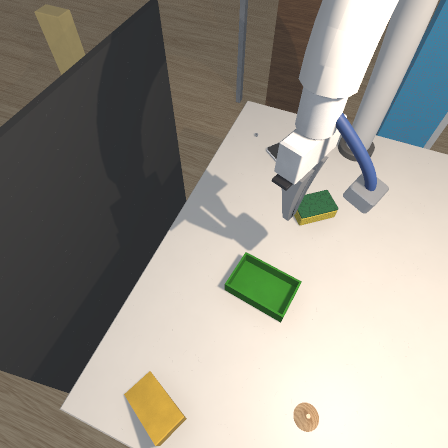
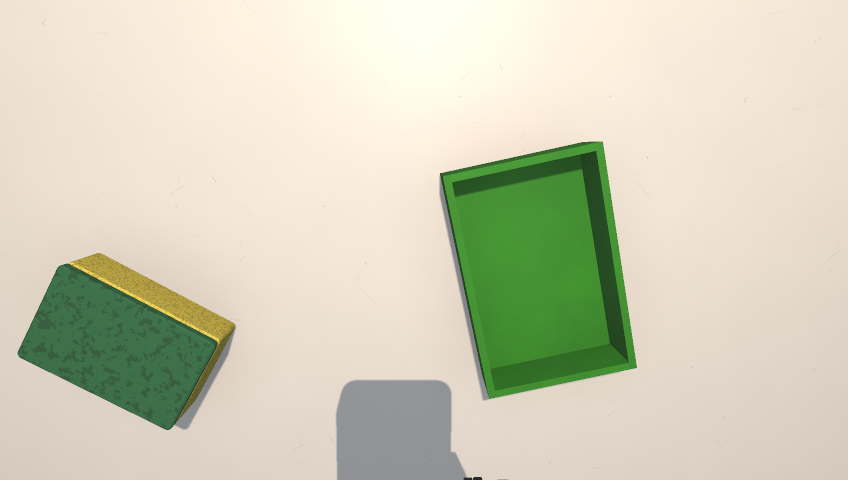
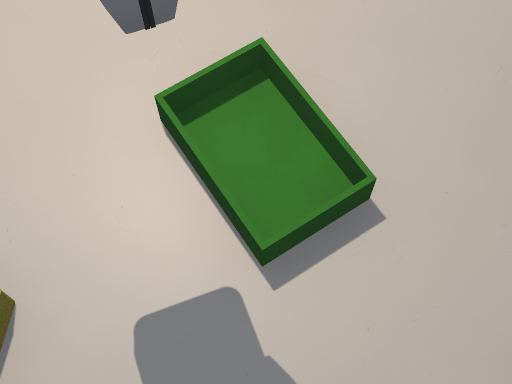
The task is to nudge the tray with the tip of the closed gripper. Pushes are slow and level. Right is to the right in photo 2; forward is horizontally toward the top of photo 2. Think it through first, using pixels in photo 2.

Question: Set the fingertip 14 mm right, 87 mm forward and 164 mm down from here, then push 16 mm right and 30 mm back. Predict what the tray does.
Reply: Center of mass: (534, 267)
Path: (466, 135) to (496, 193)
Looking along the push, its line passes 2 mm right of the center of mass.
That leaves almost no lever to turn it.
Answer: It slides along with almost no turn.
